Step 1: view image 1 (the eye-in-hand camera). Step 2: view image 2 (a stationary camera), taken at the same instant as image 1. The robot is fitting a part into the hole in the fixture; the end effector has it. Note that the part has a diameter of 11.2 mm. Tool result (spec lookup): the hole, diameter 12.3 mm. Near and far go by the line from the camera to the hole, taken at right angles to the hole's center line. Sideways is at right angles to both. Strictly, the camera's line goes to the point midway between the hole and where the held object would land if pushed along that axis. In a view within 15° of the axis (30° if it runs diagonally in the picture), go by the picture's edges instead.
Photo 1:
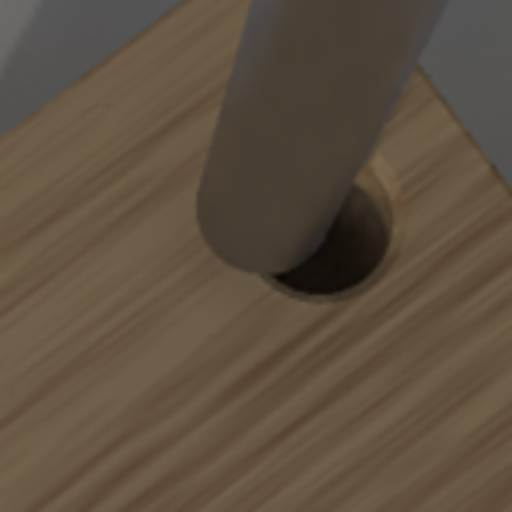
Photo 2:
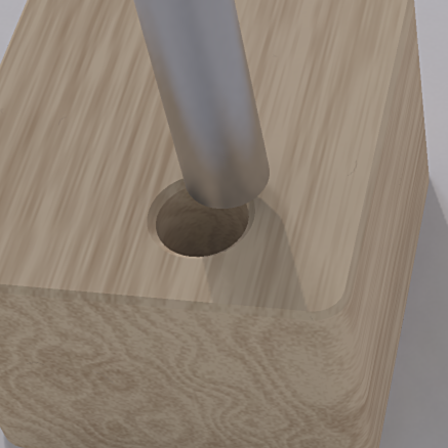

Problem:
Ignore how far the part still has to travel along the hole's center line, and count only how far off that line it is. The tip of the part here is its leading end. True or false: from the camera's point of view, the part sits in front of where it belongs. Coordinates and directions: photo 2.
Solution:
False
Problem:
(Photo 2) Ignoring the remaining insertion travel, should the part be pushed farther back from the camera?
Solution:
No.
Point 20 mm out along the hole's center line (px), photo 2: [172, 112]
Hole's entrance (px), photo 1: [322, 218]
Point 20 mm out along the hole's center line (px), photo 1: [365, 132]
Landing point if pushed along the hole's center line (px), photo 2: [231, 192]
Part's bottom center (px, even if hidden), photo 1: [261, 211]
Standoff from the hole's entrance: 2.0 mm
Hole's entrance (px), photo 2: [201, 215]
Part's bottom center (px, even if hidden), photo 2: [228, 182]
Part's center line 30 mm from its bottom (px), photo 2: [188, 17]
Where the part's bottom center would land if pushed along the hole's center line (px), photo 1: [258, 219]
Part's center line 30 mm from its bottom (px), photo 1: [318, 68]
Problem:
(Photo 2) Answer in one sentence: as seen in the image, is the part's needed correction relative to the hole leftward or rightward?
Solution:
Its needed correction is leftward.
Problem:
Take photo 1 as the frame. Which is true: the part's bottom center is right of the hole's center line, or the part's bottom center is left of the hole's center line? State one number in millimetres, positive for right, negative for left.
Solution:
-4.8
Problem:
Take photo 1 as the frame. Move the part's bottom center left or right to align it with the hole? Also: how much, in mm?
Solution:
Right, 4.8 mm
